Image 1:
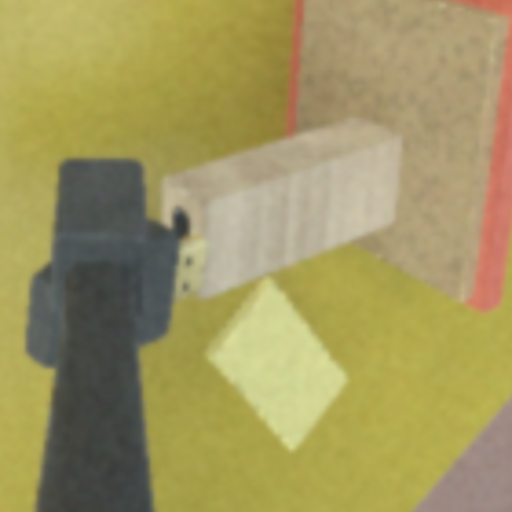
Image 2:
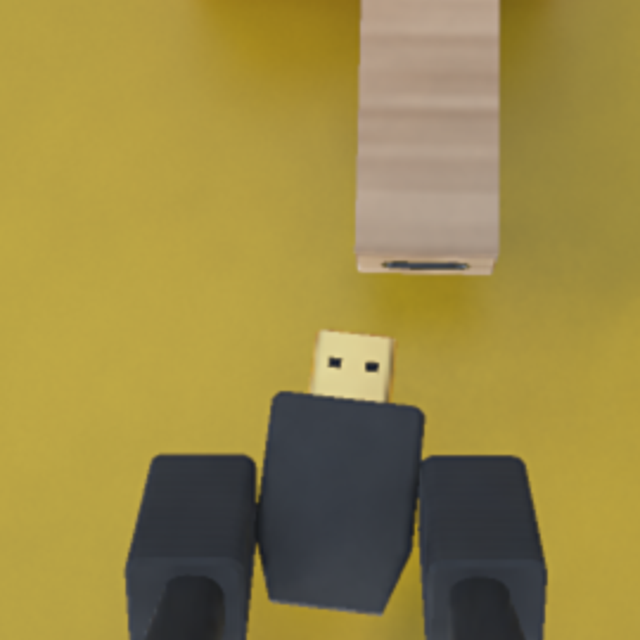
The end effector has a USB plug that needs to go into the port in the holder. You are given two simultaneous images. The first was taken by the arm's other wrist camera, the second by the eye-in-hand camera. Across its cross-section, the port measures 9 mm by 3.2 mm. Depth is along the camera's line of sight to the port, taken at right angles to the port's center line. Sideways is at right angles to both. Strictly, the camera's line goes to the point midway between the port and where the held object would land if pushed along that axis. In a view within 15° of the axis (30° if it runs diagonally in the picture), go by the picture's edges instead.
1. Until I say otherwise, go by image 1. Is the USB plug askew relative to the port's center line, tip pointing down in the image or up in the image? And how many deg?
Down, 0.5°

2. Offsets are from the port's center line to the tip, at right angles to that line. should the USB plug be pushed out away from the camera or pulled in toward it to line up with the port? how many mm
pushed out away from the camera, 17 mm

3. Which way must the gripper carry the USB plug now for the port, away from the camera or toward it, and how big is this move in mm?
Away from the camera, 17 mm.

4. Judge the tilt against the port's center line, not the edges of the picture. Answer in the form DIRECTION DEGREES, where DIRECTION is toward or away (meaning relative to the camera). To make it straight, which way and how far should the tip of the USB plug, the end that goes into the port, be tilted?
toward 7.4

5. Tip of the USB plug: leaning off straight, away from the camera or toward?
Away
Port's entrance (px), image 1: (181, 239)
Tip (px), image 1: (198, 263)
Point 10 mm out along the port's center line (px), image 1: (126, 258)
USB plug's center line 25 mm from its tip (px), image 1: (48, 318)
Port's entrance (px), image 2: (425, 265)
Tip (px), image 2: (357, 335)
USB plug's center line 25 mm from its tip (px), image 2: (327, 592)
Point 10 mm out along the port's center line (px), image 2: (424, 354)
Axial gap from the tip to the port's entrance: 11 mm
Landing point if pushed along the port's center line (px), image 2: (359, 232)
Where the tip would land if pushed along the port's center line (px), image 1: (257, 240)

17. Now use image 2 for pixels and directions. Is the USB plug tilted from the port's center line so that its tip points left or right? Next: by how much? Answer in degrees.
Right, 4.8°

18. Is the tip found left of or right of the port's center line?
Left

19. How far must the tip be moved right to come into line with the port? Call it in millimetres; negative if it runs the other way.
7
